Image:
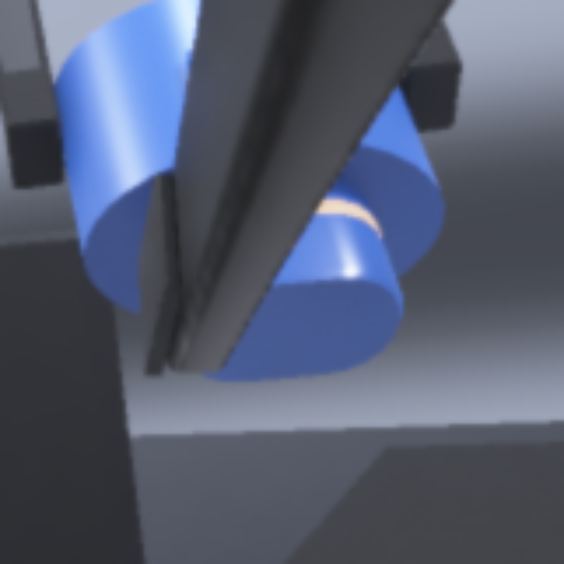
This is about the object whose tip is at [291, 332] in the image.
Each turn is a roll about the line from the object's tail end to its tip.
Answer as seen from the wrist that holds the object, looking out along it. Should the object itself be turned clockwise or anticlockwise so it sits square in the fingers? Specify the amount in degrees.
Clockwise, 4°
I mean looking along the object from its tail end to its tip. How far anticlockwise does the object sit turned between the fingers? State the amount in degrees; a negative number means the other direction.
4
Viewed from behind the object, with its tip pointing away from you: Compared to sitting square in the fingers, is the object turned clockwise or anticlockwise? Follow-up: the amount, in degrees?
Anticlockwise, 4°
